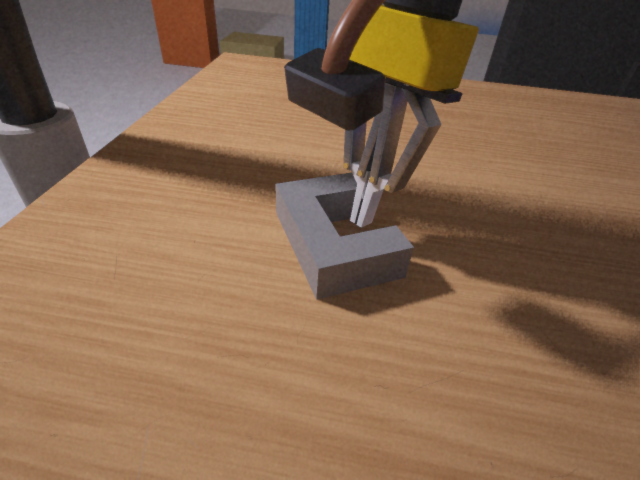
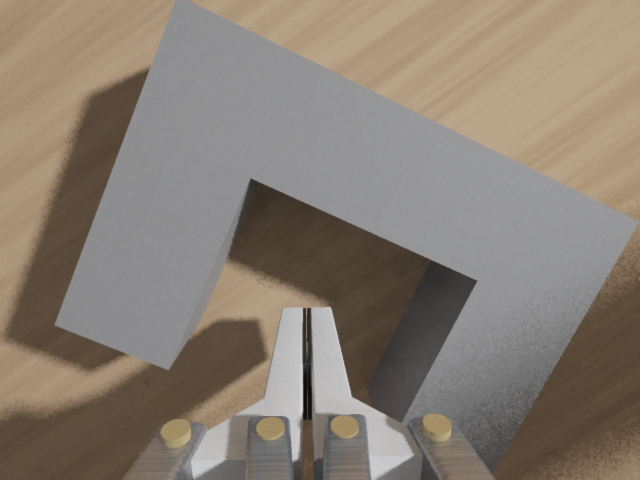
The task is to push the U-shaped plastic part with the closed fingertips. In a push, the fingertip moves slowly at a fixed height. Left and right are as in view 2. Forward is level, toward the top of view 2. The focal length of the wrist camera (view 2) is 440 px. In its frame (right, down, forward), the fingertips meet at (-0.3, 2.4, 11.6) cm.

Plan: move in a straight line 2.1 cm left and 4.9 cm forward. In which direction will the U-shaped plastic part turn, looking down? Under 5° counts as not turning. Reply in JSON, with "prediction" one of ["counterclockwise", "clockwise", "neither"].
{"prediction": "clockwise"}

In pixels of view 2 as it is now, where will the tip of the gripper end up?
(219, 142)

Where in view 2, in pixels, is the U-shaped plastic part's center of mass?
(351, 234)

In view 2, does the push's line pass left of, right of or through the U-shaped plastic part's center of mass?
Left of it
